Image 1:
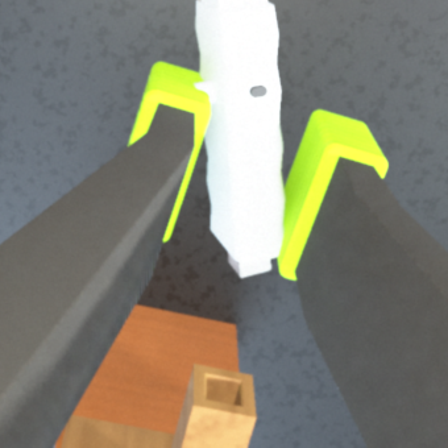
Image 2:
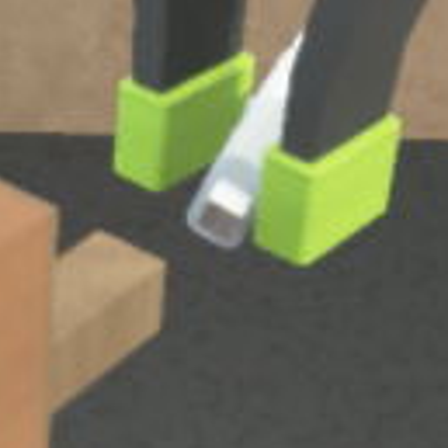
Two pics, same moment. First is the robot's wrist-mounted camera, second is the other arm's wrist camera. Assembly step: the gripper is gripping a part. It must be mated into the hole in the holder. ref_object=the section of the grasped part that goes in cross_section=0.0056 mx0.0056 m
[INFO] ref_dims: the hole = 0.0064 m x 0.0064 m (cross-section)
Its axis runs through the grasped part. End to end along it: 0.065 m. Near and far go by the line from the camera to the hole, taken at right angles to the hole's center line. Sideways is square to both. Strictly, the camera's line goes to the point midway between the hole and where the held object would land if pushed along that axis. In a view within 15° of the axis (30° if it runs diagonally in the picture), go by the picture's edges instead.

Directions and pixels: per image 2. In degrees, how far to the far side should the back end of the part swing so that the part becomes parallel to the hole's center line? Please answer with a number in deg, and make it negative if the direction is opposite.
-10.9
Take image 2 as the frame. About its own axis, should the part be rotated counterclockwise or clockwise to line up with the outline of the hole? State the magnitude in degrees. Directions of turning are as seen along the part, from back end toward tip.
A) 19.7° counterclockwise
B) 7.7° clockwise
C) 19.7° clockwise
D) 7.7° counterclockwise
C
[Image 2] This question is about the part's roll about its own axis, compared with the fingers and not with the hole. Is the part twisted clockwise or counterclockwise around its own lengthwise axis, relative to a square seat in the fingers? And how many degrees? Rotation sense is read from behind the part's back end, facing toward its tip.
19.8° counterclockwise
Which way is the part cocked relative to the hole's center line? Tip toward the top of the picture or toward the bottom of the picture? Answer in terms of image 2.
Down
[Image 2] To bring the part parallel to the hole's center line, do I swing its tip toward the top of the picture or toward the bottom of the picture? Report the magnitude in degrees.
13.6° up
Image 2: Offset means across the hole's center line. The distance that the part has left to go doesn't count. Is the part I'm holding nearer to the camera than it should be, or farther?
It's farther than it should be.
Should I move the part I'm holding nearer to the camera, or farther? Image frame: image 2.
I should move it nearer.
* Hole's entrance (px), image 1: (224, 389)
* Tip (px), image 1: (249, 266)
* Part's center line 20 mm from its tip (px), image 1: (243, 161)
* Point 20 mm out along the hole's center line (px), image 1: (251, 294)
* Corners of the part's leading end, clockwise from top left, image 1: (228, 263), (257, 255), (270, 270), (240, 278)
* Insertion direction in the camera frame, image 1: [-0.24, 0.94, 0.26]
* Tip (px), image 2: (218, 220)
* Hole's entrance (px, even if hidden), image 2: (129, 280)
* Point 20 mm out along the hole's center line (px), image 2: (211, 220)
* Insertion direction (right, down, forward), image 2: [-0.59, 0.39, -0.70]
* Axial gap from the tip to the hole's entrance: 23.9 mm
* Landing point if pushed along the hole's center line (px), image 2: (121, 290)
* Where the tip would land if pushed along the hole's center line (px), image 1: (217, 379)
